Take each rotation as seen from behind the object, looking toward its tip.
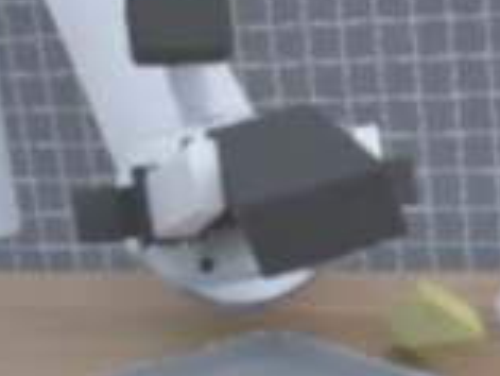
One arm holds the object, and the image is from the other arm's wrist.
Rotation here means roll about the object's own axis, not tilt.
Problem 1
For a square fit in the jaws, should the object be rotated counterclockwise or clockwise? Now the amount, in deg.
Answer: 11 degrees counterclockwise
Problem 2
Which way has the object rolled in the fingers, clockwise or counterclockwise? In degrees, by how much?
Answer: 11 degrees clockwise
